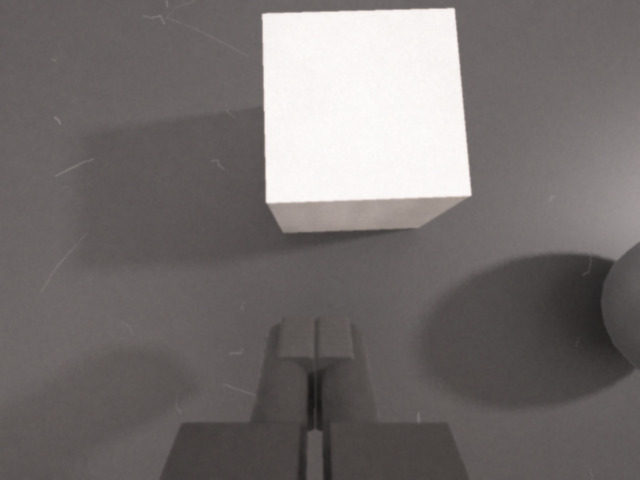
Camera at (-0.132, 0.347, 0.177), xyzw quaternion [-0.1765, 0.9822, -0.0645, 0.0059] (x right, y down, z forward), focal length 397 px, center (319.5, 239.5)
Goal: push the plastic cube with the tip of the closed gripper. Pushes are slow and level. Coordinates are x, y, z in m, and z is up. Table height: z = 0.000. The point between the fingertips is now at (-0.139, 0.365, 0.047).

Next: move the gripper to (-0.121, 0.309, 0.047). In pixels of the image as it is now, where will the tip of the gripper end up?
(323, 173)

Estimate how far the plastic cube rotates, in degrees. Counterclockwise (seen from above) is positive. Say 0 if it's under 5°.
-8

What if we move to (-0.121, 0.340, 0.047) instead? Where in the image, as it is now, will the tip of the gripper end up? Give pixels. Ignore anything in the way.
(290, 258)

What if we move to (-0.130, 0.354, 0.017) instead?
(305, 305)

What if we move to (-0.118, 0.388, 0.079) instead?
(197, 437)

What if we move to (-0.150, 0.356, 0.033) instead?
(352, 333)

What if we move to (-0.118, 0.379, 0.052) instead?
(234, 376)

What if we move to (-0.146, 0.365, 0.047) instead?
(336, 359)
